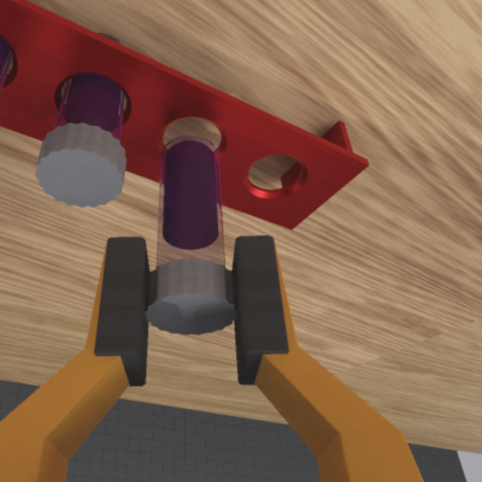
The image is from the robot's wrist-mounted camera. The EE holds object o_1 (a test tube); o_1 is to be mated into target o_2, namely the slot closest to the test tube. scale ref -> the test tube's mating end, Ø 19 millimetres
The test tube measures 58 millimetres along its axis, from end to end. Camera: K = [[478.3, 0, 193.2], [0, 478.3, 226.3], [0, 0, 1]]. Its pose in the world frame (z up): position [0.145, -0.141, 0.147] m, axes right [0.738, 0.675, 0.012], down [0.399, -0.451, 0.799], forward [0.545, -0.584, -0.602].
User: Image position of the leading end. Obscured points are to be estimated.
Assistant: (189, 155)
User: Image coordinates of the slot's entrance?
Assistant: (192, 144)
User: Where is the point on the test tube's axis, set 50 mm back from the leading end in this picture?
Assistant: (191, 289)
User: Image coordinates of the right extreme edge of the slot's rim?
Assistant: (221, 143)
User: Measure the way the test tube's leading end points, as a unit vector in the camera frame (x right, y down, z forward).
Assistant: [-0.01, -0.80, 0.60]
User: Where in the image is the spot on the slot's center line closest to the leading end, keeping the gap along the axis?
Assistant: (192, 161)
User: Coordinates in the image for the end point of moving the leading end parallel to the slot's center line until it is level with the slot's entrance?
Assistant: (189, 137)
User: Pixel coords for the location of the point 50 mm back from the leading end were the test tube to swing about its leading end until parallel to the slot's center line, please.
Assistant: (191, 288)
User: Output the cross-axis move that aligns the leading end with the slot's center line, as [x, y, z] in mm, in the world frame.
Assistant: [2.7, -1.7, 0.0]
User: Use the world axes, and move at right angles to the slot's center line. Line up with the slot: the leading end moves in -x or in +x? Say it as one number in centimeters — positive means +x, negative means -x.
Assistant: 0.27
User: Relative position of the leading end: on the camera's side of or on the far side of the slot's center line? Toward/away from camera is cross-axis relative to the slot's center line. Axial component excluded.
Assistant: Camera's side
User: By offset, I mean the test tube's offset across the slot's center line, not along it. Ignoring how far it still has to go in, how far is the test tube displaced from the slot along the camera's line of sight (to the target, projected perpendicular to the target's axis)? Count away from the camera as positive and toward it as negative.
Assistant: -3.1 mm
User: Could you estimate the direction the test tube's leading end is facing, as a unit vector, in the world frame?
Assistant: [0.00, 0.00, -1.00]
